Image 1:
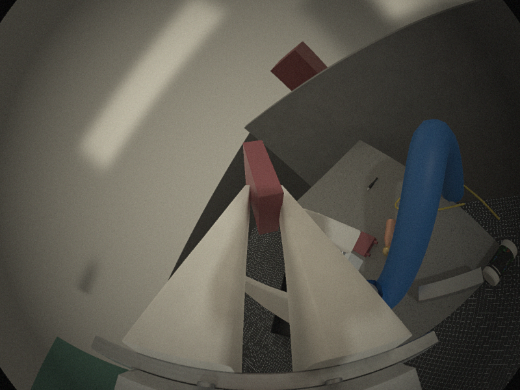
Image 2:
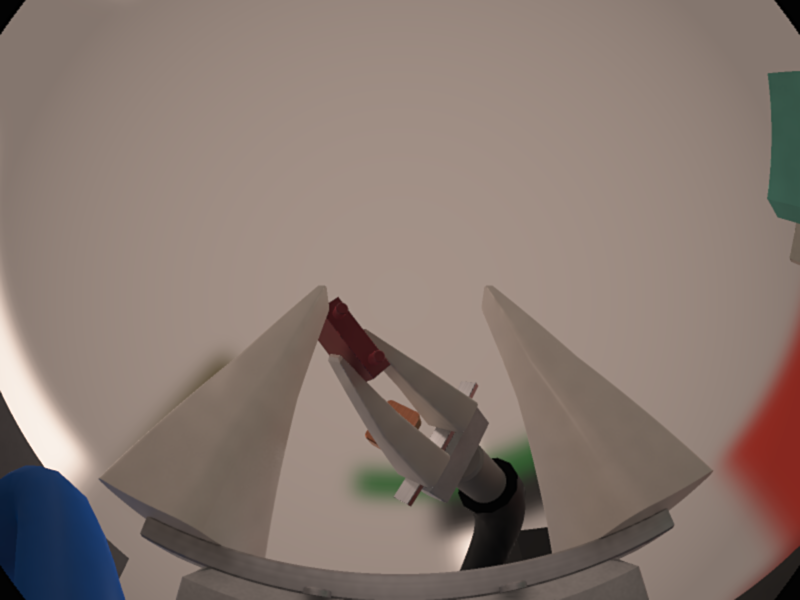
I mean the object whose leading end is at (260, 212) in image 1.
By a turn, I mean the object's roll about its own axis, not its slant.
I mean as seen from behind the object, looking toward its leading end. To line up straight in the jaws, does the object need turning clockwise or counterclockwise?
clockwise
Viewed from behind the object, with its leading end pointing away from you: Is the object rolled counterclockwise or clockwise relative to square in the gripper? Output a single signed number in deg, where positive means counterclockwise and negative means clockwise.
13.3
